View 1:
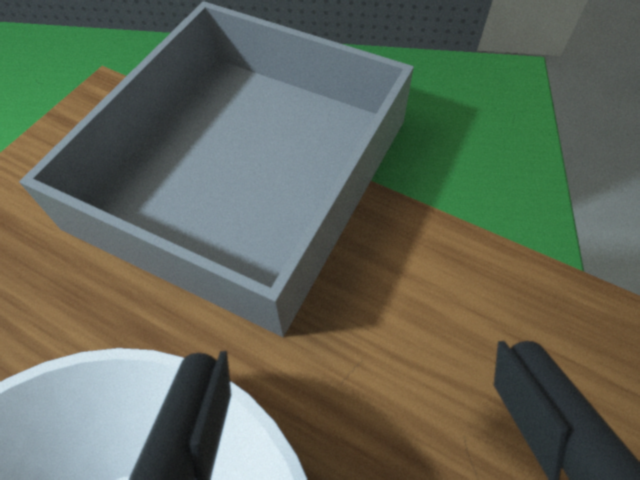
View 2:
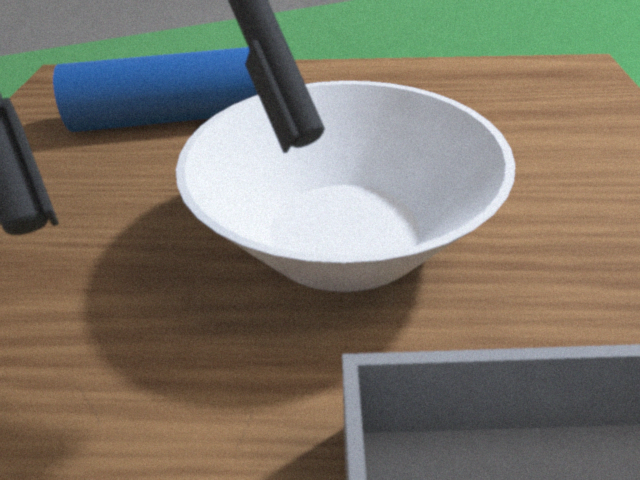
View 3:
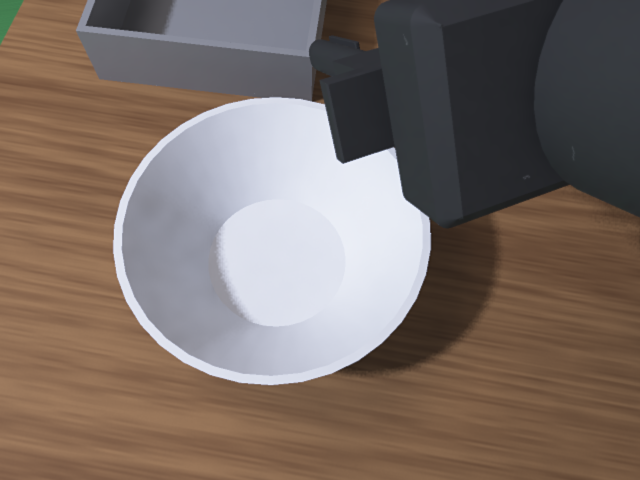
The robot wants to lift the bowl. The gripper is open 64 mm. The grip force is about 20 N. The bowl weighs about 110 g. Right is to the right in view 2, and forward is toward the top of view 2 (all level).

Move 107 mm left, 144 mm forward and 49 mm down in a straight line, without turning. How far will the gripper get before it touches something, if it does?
All the way
